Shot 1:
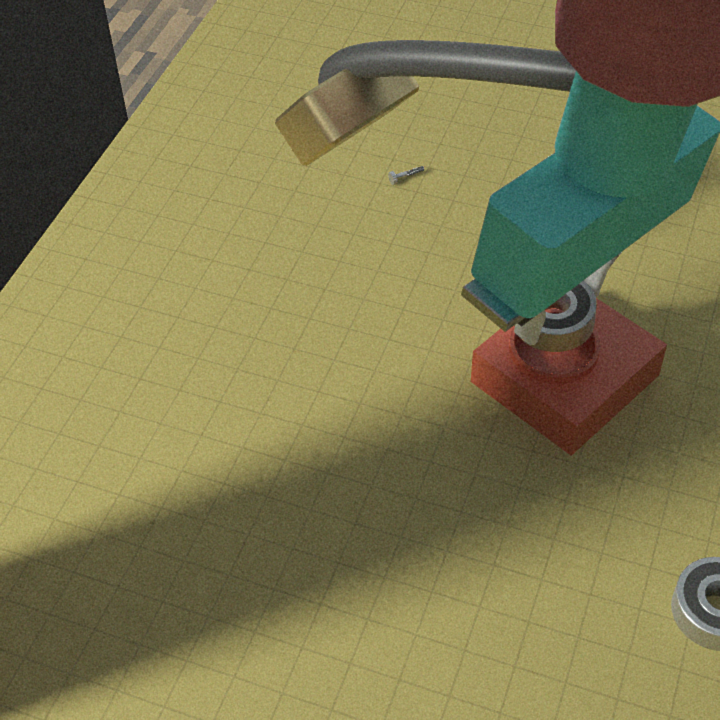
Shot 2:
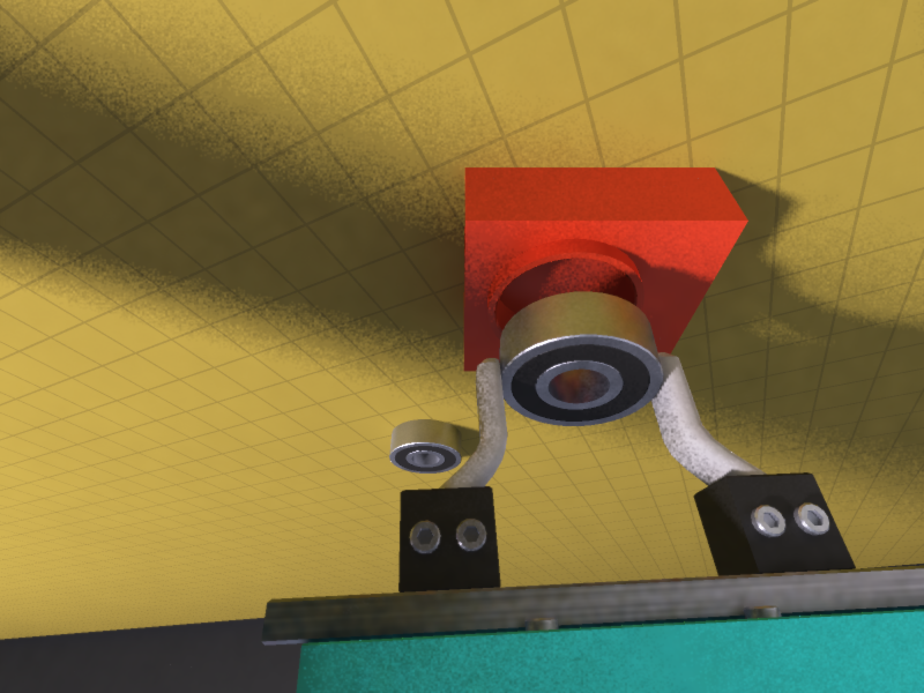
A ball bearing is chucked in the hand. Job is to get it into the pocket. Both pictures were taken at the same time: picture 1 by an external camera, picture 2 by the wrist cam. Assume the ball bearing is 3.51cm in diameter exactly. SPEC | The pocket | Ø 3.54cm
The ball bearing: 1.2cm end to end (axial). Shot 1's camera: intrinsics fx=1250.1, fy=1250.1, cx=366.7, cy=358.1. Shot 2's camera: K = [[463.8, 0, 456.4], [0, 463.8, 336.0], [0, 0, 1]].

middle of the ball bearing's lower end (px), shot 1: [553, 320]
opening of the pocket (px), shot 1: [554, 342]
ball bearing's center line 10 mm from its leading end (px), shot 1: [554, 305]
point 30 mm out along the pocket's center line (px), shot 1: [562, 296]
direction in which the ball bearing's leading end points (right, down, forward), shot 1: [0.08, 0.61, 0.79]
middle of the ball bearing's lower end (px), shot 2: [573, 344]
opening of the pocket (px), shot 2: [564, 311]
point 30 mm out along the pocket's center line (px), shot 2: [583, 412]
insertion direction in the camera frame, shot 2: [0.01, -0.77, 0.63]
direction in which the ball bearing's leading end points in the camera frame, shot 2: [0.07, -0.76, 0.65]
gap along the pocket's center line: 12.9 mm
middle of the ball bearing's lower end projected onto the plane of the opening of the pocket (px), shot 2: [566, 305]
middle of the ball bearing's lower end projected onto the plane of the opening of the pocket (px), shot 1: [550, 339]
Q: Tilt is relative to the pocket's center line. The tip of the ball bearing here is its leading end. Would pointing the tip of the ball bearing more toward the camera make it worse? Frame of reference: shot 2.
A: No
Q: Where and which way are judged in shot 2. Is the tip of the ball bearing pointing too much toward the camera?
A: No
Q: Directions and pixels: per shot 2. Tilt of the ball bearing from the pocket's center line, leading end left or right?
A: right
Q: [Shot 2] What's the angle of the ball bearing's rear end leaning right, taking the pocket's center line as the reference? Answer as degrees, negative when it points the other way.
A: -3
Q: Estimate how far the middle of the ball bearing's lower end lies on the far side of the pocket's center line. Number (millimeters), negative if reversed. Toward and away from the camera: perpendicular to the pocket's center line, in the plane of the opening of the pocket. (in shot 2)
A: -2.2
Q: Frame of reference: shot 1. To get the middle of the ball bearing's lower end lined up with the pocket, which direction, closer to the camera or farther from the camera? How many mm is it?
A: 1.3 mm closer
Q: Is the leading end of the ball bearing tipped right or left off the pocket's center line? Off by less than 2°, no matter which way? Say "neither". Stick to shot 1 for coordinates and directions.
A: right
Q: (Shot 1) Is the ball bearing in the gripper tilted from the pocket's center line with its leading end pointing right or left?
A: right
